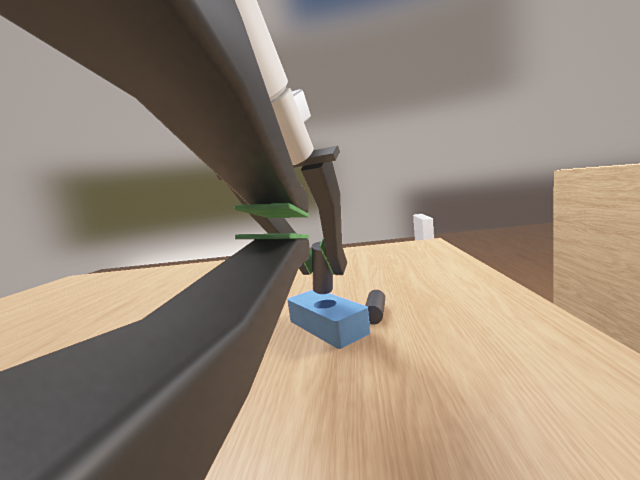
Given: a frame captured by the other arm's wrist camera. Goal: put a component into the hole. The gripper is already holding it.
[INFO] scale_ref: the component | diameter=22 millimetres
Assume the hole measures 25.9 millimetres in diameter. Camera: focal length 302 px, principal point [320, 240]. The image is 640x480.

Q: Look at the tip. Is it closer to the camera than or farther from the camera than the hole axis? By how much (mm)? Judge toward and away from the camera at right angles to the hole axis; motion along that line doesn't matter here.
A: Unclear from this view: probably between 7.0 mm closer and 6.0 mm farther. I'd look again from closer, or from another side.

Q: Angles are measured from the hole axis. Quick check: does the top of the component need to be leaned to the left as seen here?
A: Yes.

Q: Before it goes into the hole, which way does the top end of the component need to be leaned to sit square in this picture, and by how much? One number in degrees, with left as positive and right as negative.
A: 6°

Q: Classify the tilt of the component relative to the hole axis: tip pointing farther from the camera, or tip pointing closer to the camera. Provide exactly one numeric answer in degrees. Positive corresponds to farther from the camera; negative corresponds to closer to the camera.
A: 14
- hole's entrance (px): [325, 303]
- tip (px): [322, 288]
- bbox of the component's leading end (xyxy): [312, 283, 332, 294]
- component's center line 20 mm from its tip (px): [322, 272]
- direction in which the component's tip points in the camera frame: [0.01, 0.92, 0.40]
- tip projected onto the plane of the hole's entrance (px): [324, 303]
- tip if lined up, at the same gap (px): [323, 289]
